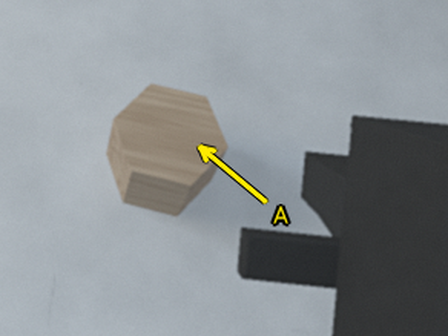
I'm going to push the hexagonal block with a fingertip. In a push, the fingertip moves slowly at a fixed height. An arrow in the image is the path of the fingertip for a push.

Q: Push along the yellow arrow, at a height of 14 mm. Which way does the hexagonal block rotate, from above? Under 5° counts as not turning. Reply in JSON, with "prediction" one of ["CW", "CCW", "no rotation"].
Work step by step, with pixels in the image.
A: The push goes from [265, 201] to [200, 147].
In the image, it goes mostly left.
The center of mass is at [164, 150].
The push's line passes above the center of mass.
Pushing left, above the center of mass, turns it counterclockwise.
Answer: {"prediction": "CCW"}
